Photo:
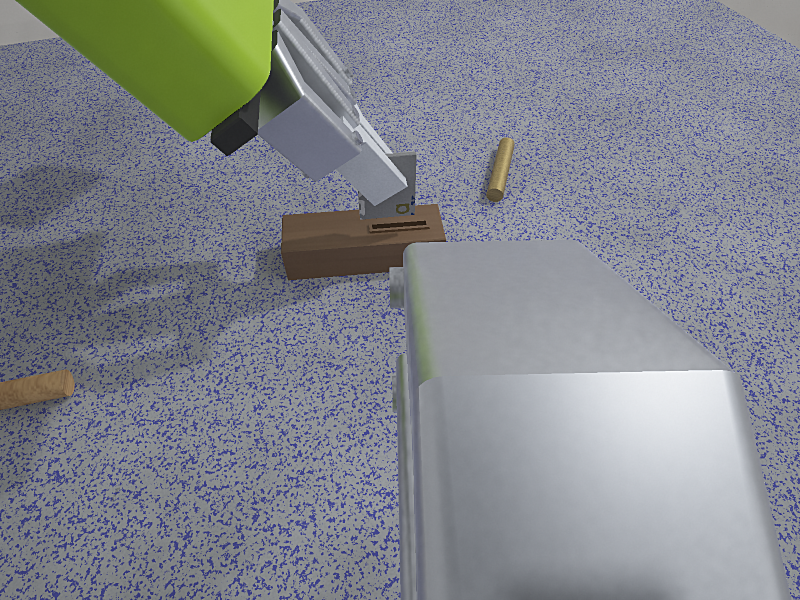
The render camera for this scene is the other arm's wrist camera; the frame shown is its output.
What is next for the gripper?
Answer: Move the gripped memory card 5 mm to the right and 3 mm away from the viewer. Then push it straight in.
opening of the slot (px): (399, 224)
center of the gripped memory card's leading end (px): (387, 215)
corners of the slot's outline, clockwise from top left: (371, 224), (425, 220), (426, 224), (372, 229)
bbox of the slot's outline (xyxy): [371, 220, 426, 229]
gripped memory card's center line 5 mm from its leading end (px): (387, 207)
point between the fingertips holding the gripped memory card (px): (388, 185)
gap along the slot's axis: 8 mm
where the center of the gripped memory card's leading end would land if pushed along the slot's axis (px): (387, 229)
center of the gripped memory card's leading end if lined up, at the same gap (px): (399, 210)
